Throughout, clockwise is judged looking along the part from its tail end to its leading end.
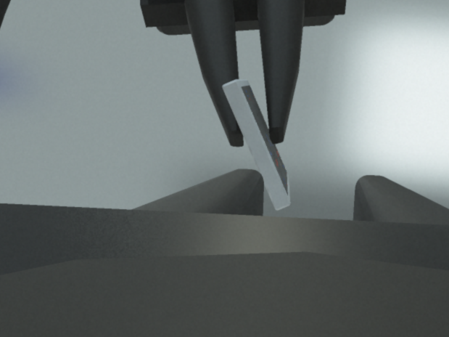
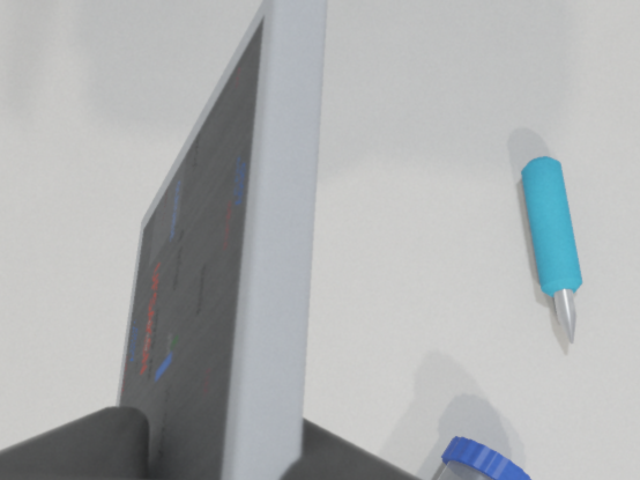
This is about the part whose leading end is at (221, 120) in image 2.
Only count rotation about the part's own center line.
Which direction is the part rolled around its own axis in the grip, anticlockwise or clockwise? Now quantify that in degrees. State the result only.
19° clockwise
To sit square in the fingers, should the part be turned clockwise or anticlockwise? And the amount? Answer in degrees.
19° anticlockwise
